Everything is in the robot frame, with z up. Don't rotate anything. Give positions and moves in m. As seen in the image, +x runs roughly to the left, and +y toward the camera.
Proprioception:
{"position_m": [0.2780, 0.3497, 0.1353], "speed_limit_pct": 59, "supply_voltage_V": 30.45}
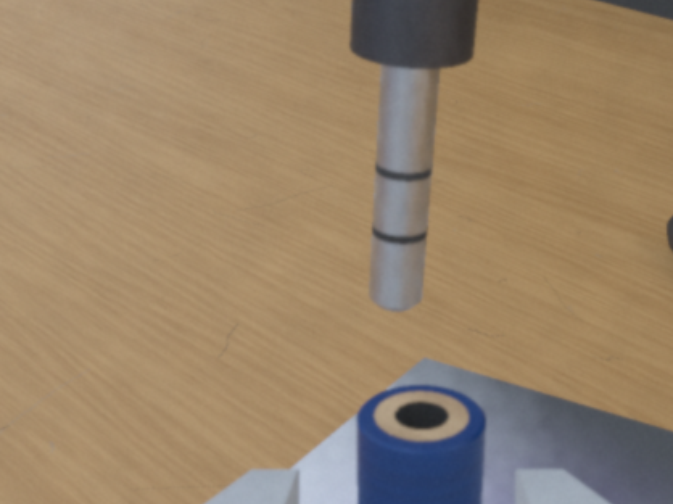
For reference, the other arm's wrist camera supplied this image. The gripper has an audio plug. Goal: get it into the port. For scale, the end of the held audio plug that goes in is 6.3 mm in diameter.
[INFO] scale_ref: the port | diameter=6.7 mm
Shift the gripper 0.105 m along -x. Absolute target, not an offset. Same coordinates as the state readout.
[0.1730, 0.3497, 0.1353]
